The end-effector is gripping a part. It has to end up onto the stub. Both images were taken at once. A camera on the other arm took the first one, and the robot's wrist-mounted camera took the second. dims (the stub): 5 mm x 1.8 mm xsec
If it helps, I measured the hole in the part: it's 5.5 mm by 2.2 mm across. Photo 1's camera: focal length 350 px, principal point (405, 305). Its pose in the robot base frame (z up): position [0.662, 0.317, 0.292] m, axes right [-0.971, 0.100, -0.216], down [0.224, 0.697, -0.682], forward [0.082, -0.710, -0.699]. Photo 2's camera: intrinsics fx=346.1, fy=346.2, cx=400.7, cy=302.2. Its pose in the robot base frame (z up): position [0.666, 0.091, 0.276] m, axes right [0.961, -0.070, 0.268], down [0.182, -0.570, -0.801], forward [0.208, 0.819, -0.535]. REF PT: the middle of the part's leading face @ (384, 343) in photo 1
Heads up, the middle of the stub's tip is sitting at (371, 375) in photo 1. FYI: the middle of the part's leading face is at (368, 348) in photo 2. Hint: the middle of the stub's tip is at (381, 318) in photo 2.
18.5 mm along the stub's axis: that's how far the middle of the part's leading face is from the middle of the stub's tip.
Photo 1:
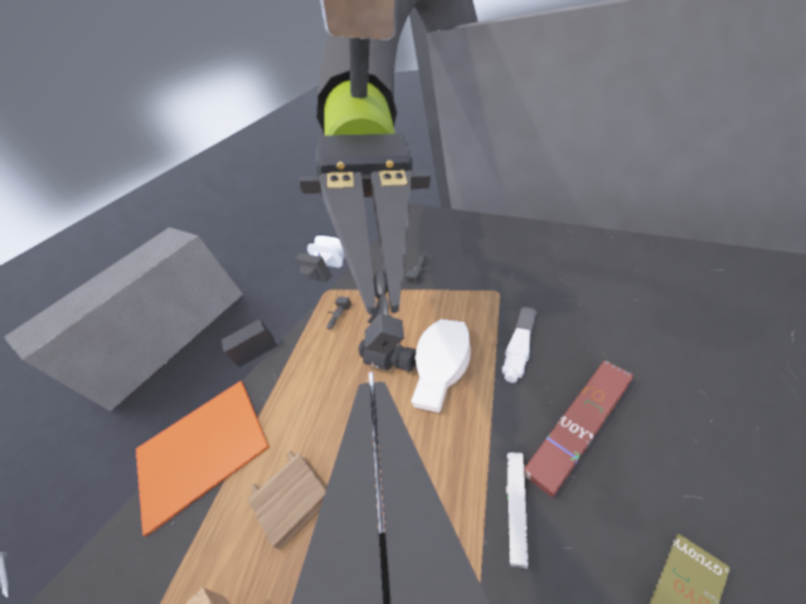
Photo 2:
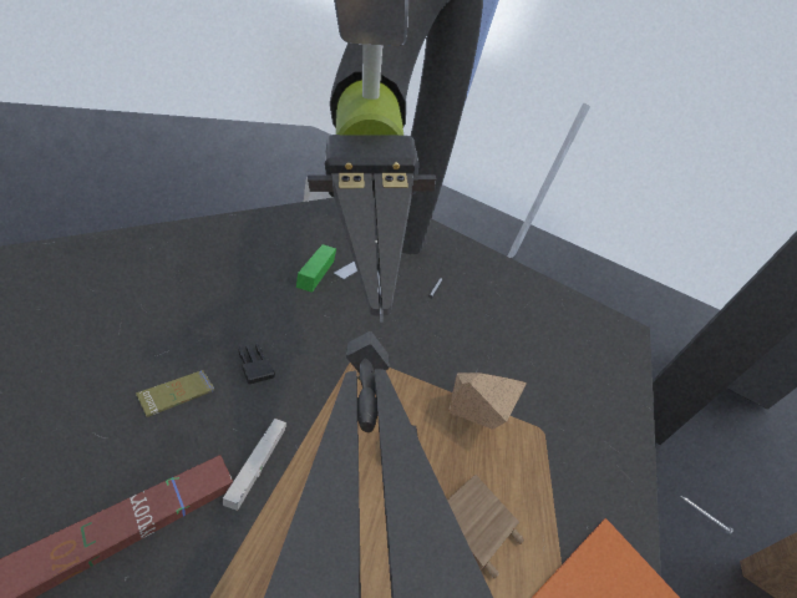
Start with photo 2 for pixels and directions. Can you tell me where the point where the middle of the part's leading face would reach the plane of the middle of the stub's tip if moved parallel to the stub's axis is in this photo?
(367, 327)
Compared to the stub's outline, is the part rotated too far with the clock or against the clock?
against
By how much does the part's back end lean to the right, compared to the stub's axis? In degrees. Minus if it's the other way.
-1
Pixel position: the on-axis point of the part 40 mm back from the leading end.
(367, 413)
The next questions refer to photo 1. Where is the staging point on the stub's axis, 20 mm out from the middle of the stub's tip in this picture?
(368, 336)
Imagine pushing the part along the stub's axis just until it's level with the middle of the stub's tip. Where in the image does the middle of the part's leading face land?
(388, 379)
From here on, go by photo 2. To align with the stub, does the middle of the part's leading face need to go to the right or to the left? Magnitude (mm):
Right, 7.2 mm
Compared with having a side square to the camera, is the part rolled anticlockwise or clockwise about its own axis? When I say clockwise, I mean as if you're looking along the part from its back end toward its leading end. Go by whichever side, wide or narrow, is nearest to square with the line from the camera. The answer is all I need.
Anticlockwise
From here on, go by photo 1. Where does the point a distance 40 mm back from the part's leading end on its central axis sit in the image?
(380, 281)
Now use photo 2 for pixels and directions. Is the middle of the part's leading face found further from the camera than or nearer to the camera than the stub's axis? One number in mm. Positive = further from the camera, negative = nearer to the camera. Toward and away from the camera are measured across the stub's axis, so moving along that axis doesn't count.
5.0
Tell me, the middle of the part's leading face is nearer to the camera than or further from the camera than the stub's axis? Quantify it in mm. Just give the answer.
Further, 5.0 mm
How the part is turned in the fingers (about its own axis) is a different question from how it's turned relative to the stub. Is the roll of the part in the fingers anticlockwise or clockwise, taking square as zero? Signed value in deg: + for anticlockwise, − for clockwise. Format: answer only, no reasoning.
30
